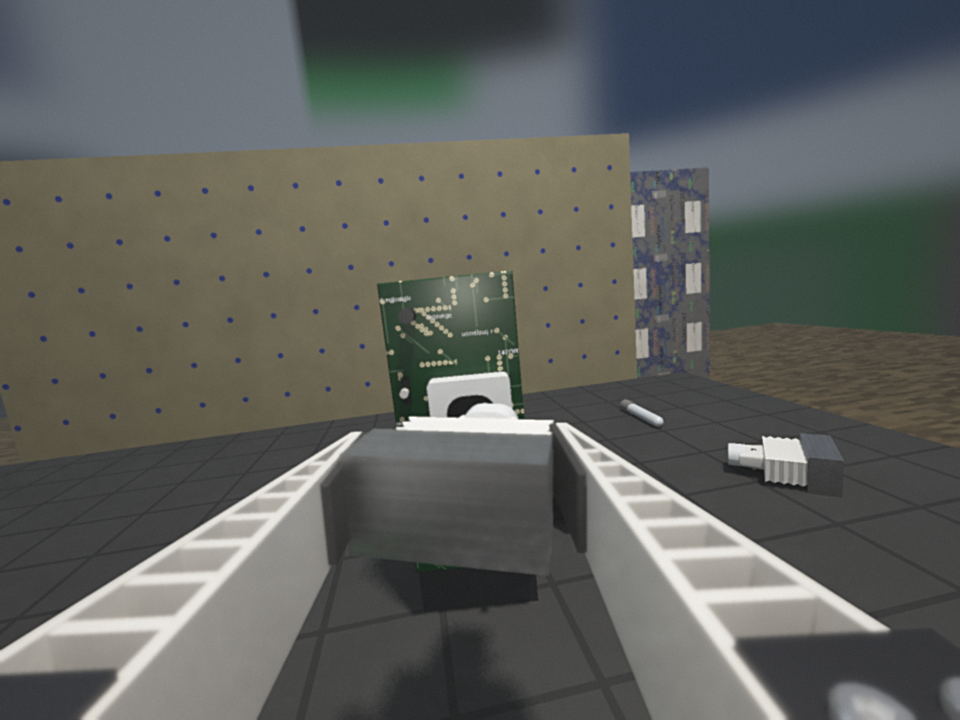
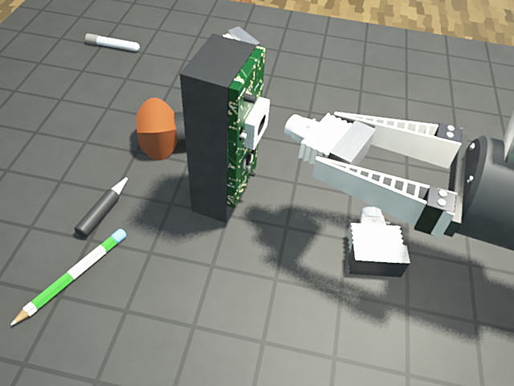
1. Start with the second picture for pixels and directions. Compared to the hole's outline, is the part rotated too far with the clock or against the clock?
with
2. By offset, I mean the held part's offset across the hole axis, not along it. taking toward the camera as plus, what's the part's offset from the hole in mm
-4 mm
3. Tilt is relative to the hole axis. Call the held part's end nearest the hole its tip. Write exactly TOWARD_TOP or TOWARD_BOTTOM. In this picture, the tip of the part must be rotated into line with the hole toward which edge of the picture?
TOWARD_BOTTOM
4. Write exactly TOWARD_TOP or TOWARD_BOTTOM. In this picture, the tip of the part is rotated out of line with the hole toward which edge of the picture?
TOWARD_TOP
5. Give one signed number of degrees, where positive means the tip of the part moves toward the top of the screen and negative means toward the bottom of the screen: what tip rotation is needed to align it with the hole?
-9
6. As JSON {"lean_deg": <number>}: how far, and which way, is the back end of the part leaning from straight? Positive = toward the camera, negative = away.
{"lean_deg": 10}
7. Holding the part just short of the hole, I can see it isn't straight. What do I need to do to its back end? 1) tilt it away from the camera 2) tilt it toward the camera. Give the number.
1
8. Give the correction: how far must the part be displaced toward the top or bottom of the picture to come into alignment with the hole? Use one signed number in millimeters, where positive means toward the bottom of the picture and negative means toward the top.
+7 mm
